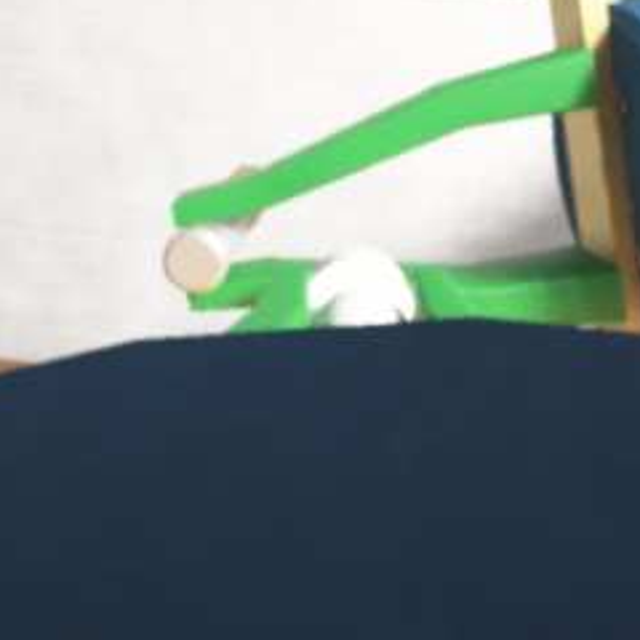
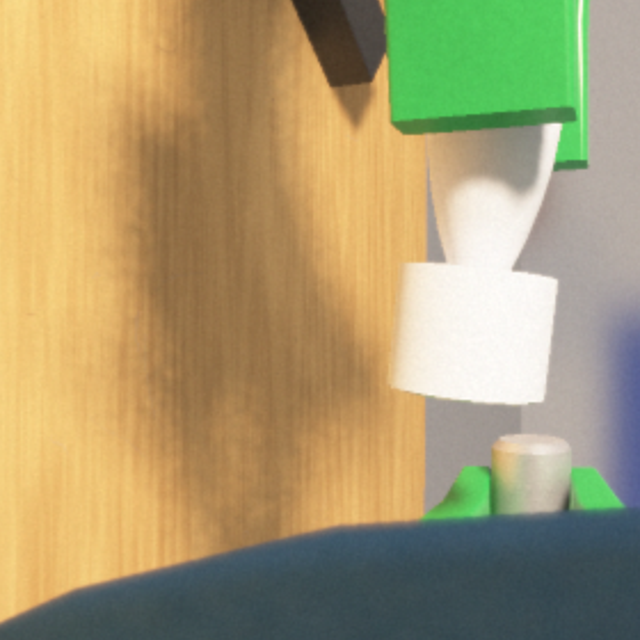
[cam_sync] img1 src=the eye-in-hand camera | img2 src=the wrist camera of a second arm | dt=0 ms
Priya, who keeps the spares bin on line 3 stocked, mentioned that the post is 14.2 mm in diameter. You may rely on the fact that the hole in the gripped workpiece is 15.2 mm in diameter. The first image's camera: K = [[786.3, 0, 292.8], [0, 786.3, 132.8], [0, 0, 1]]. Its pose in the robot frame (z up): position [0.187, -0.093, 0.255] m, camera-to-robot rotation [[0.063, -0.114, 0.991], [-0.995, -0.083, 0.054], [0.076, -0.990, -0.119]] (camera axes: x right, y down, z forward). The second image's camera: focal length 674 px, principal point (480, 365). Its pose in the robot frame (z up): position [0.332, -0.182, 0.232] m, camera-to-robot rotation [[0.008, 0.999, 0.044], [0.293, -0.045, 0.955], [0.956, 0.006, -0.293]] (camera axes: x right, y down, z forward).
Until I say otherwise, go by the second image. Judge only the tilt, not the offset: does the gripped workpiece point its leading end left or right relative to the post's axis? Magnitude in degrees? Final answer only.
Left, 5 degrees

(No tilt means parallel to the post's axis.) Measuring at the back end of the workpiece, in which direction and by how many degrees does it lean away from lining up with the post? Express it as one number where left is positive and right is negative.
-5°

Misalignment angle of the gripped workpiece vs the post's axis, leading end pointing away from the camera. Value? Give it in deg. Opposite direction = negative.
1

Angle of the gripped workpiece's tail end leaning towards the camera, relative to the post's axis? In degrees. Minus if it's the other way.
1

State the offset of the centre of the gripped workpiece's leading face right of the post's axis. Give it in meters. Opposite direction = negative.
-0.010

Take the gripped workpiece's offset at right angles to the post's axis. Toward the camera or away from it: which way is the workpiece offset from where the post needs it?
Toward
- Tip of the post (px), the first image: (193, 262)
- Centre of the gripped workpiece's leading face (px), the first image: (355, 298)
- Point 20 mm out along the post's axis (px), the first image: (173, 288)
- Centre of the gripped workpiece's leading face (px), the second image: (465, 392)
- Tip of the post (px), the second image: (531, 439)
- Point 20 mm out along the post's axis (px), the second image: (534, 327)
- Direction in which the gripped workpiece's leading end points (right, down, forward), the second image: [-0.11, 0.99, 0.08]
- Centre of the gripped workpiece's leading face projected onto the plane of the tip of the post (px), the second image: (464, 478)
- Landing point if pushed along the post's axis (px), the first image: (355, 282)
